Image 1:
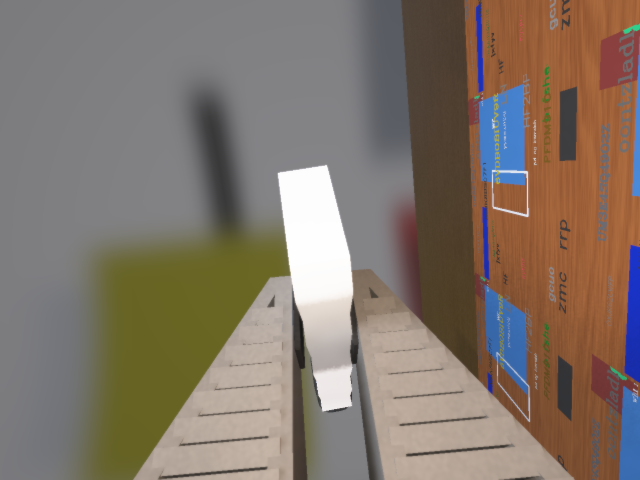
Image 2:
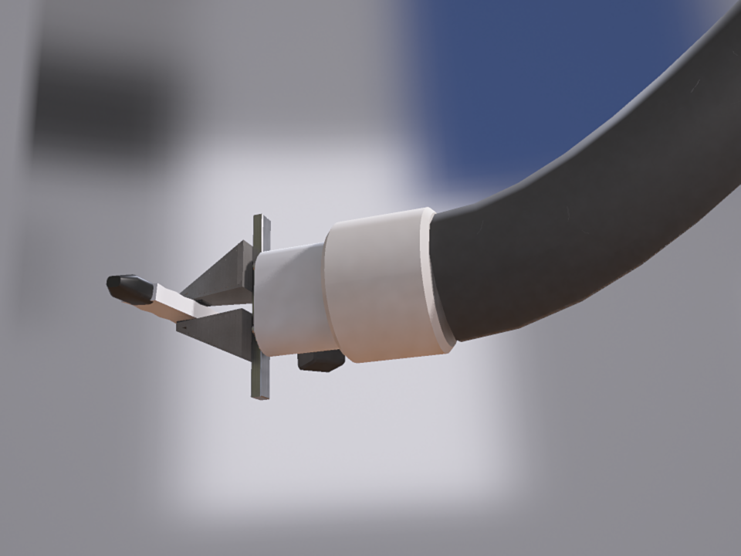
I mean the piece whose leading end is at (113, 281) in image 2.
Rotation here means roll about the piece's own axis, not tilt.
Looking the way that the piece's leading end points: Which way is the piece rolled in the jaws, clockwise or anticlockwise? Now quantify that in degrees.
Anticlockwise, 5°

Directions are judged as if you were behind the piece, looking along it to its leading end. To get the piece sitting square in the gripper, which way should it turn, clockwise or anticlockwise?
Clockwise

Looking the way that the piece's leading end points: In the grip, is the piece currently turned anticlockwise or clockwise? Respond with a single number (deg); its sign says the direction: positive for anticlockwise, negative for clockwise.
5

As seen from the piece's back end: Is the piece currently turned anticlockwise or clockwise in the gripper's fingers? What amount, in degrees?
Anticlockwise, 5°
